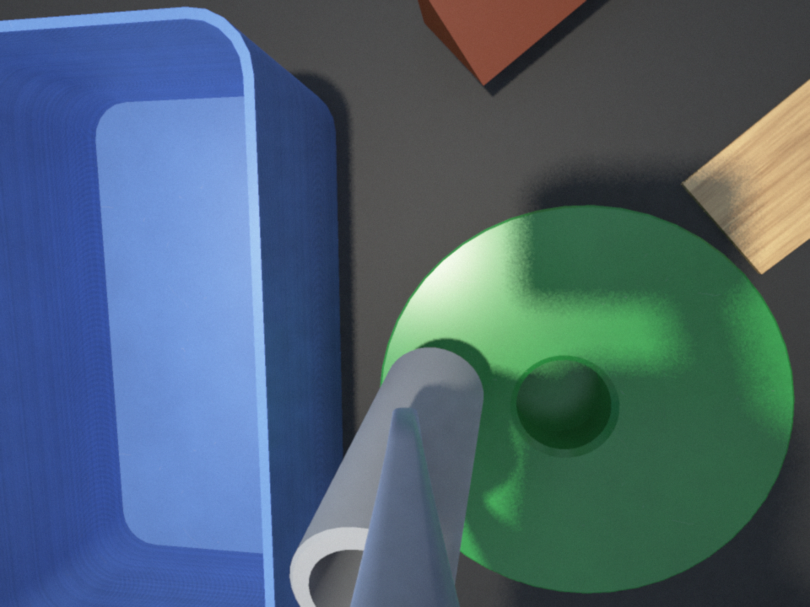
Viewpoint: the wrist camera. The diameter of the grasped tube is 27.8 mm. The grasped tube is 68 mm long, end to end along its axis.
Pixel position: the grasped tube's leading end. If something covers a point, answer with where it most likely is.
(433, 392)
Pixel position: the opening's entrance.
(564, 407)
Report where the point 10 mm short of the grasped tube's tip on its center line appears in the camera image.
(427, 411)
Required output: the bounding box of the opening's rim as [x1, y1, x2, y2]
[516, 361, 612, 451]
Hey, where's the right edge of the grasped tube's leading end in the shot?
(483, 391)
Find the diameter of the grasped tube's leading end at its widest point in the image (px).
99 px
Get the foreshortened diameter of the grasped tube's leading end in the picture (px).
85 px
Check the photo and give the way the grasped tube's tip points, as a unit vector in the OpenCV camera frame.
[0.21, -0.35, 0.91]
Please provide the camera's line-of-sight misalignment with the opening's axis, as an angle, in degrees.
19°
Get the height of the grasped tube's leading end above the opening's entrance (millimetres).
17.4 mm
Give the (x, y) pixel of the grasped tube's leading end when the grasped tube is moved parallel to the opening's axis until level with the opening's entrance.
(438, 376)
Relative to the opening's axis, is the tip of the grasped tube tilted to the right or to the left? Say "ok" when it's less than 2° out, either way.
right
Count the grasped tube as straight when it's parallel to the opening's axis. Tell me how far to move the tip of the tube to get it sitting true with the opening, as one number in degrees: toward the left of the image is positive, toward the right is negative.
6°
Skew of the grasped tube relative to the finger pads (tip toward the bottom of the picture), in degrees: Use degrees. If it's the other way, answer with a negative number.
-3
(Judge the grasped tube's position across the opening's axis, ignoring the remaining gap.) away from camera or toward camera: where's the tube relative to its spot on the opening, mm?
toward camera, 12.2 mm
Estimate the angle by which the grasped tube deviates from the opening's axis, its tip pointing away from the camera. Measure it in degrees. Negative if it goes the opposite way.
-13
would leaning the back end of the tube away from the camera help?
no
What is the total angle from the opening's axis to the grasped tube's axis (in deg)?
14°
